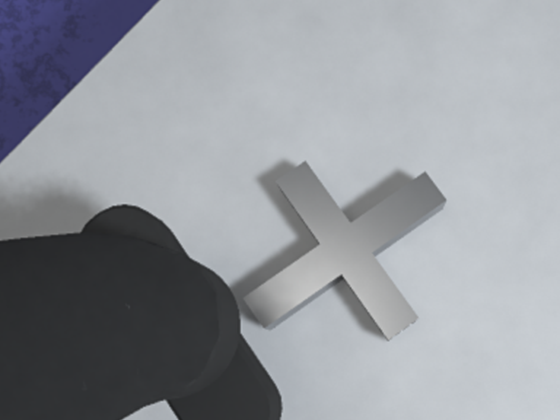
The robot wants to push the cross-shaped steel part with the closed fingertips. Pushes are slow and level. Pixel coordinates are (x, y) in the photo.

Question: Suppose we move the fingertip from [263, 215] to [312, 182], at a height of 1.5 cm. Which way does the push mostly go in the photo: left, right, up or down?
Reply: right

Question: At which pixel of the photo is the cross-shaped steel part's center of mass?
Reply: [347, 251]

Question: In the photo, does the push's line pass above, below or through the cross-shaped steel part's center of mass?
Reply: Above it

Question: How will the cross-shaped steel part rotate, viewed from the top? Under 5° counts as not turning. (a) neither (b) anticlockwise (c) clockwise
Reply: c
